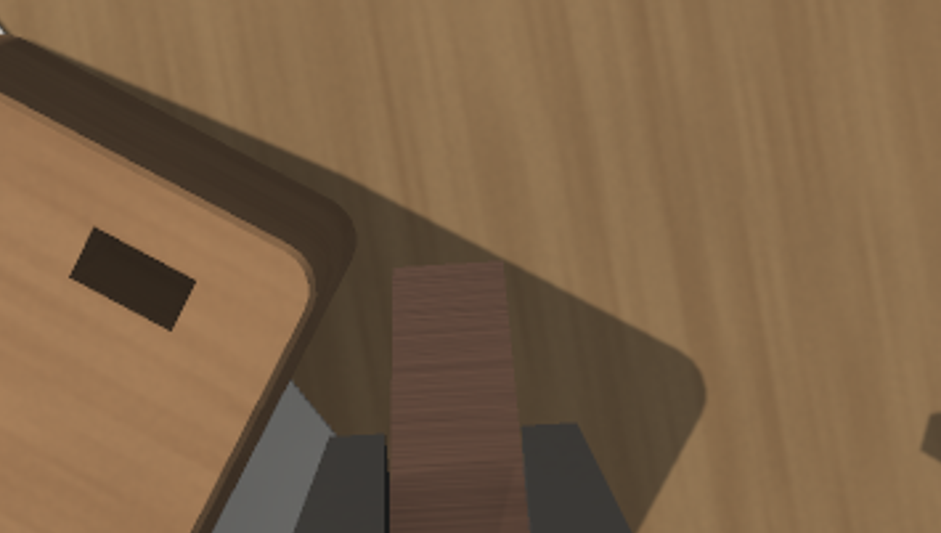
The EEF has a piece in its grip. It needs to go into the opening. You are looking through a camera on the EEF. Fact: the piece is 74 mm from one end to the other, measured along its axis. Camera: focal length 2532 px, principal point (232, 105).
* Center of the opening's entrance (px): (132, 279)
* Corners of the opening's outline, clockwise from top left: (93, 226), (196, 280), (171, 331), (68, 277)
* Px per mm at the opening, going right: 13.2
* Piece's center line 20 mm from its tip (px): (454, 408)
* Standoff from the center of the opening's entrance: 7.7 mm
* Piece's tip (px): (449, 286)
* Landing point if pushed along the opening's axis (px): (458, 268)
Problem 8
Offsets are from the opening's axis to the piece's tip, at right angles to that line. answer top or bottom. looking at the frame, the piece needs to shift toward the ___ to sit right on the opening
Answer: bottom
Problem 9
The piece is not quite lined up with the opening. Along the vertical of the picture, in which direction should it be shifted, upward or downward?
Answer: Downward
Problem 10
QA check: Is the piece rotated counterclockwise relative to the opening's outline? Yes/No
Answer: Yes
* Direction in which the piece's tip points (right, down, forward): [0.07, -0.31, 0.95]
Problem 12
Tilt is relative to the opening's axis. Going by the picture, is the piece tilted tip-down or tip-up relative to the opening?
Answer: tip-up
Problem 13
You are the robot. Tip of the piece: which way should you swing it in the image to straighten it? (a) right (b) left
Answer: a
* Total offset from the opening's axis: 24.1 mm
